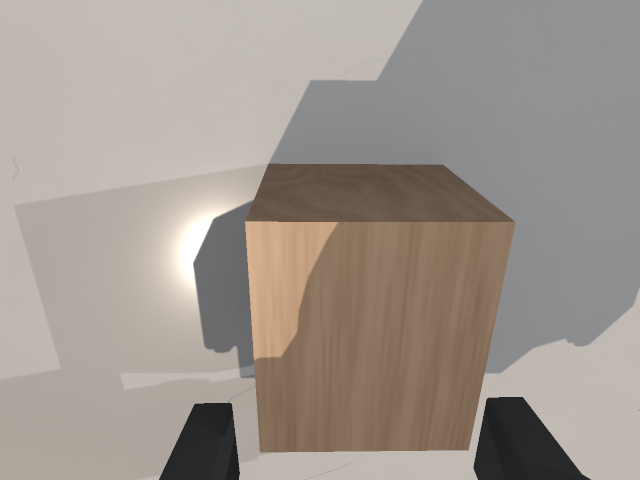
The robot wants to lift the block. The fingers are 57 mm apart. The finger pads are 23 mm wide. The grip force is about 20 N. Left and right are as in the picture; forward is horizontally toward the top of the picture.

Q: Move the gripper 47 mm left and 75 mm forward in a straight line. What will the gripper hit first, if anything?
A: The block
